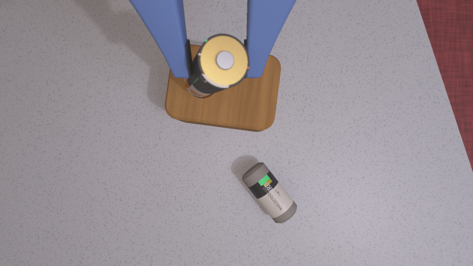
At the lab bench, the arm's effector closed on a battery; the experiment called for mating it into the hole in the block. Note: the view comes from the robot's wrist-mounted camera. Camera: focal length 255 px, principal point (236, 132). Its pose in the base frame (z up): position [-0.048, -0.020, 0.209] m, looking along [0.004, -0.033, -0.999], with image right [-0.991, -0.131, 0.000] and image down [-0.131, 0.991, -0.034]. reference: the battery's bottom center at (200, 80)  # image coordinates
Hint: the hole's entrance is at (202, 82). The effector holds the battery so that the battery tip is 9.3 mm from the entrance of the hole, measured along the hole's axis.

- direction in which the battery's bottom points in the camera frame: [-0.27, -0.08, 0.96]
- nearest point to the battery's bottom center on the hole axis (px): (200, 79)
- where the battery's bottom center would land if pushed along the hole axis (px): (202, 84)
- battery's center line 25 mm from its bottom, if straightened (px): (194, 70)

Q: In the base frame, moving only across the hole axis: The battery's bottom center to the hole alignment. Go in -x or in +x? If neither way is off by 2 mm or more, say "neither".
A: neither

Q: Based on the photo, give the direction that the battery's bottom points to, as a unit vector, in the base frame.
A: [0.28, -0.08, -0.96]

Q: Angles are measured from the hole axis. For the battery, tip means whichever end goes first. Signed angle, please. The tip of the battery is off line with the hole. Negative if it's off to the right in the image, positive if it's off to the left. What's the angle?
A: 16°

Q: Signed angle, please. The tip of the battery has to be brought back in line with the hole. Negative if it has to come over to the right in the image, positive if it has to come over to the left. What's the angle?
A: -16°

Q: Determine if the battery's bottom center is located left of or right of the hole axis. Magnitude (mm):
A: left, 0.1 mm

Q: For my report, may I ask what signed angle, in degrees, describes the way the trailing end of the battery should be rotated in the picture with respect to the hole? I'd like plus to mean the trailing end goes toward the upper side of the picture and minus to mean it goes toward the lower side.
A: +7°

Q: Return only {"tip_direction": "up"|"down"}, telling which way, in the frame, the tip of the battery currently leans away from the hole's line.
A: {"tip_direction": "up"}

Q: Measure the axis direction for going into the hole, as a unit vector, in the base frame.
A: [0.00, 0.00, -1.00]
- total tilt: 17°
